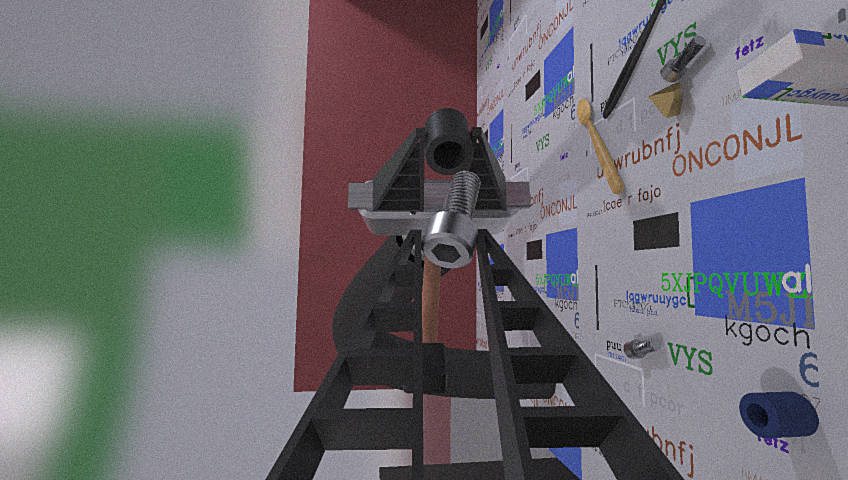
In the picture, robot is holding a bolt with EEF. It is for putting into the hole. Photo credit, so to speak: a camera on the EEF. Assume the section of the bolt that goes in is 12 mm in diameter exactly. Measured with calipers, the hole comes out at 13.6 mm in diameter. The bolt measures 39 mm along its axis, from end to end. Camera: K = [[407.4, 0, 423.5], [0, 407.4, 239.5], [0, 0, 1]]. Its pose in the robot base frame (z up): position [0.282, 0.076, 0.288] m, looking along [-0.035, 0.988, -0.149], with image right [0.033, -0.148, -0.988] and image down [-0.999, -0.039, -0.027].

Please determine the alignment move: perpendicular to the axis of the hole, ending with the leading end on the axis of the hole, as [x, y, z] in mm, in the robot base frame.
[3.1, -2.0, 7.0]
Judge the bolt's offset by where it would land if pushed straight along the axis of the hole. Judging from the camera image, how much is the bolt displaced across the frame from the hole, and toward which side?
5.7 mm toward the right
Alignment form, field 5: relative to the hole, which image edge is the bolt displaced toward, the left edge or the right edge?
Right edge
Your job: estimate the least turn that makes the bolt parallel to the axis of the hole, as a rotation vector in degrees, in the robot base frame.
[11, -9, 7]
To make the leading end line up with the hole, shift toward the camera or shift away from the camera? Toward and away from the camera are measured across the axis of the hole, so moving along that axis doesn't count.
toward
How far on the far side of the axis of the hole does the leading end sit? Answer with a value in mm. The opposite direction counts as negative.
5.4
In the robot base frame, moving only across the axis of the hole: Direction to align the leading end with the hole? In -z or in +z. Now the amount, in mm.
+z, 7.0 mm
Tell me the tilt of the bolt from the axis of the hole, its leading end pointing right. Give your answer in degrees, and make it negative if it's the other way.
16
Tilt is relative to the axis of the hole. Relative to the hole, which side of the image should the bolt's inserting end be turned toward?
Left
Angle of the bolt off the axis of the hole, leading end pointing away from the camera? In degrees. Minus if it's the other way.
-3
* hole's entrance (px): (449, 155)
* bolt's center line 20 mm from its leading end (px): (456, 215)
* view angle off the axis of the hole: 32 degrees
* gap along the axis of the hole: 12.8 mm
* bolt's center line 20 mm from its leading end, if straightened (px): (471, 212)
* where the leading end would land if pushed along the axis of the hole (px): (463, 164)
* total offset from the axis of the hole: 7.9 mm
